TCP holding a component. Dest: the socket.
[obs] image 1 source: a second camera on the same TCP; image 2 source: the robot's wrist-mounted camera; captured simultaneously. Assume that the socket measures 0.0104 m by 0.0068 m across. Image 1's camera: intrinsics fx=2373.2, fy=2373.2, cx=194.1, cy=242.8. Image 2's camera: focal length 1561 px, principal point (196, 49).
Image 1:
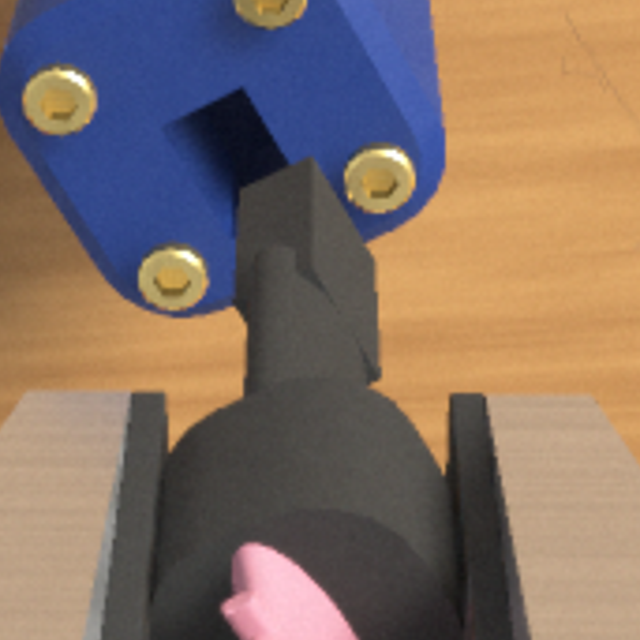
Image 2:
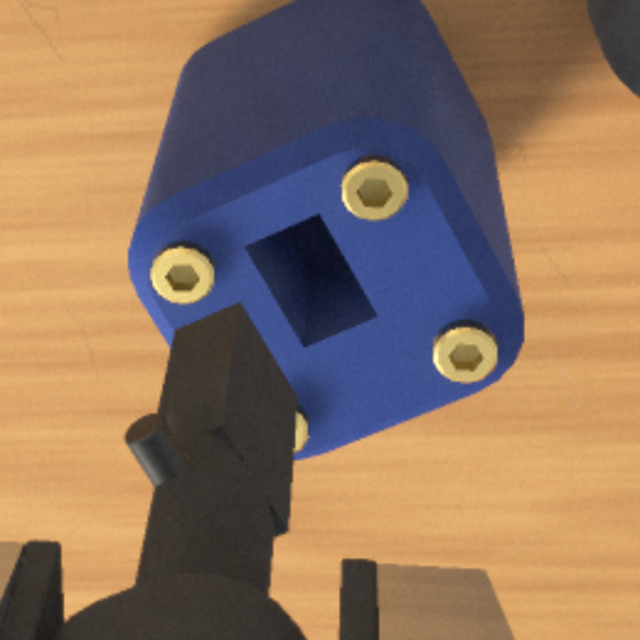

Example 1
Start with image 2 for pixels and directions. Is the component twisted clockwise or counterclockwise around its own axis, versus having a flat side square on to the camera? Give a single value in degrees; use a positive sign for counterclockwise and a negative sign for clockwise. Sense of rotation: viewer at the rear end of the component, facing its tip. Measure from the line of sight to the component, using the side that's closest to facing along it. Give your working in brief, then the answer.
Across its tip, its midline runs from (206, 373) to (268, 347)
Square to the camera, that would run from (202, 355) to (272, 365)
So it's rolled about 35° counterclockwise
Answer: 35
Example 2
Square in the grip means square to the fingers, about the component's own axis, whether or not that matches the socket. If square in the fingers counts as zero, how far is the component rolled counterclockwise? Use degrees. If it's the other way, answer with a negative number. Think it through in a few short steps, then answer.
Across its tip, its midline runs from (206, 373) to (268, 347)
Square in the fingers, that would run from (202, 359) to (272, 362)
So it's rolled about 29° counterclockwise
Answer: 29
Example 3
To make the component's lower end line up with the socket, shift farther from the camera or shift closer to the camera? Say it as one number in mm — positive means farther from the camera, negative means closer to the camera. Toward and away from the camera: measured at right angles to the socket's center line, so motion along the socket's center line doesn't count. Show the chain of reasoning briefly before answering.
Image 2: tip at (237, 360), socket at (311, 281)
Image 1: tip at (308, 222), socket at (236, 164)
Let g be the gap along the axis, d the offset away from image 2's camera, and s the offset to the right in image 2
s ≈ -5.1 mm
In image 2 it looks 6.3 mm out along the axis: 0.49 g + 0.87 d + 0.04 s = 6.3
In image 1 it looks 3.6 mm out along the axis: 0.44 g - 0.9 d - 0.01 s = 3.6
Solving: g = 10.9 mm, d = 1.4 mm
Answer: -1.4
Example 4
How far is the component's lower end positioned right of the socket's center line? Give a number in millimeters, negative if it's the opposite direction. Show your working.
Tip at (237, 360), socket at (311, 281)
Gap along the axis ≈ 10.9 mm
Pushed straight in, it lands at (247, 288)
Its miss has a component of 63.2 px left
Scale that way ≈ 12.33 px/mm
Offset = 63.2 / 12.33 = 5.1 mm
Answer: -5.1
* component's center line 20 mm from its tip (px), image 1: (307, 373)
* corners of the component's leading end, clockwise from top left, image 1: (243, 188), (311, 155), (372, 255), (304, 287)
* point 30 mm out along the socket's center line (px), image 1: (222, 377)
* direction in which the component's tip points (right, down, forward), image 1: [0.04, -0.47, 0.88]
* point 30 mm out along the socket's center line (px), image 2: (296, 516)
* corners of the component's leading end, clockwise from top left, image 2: (178, 328), (240, 301), (295, 392), (234, 418)
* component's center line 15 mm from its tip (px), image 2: (220, 483)
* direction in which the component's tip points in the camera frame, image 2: [0.10, -0.36, 0.93]
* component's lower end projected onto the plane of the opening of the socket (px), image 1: (308, 153)
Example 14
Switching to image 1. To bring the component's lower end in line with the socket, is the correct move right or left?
left
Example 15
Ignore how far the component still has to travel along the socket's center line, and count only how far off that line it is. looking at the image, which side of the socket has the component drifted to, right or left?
right
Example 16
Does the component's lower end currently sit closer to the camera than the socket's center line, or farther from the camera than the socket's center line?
closer
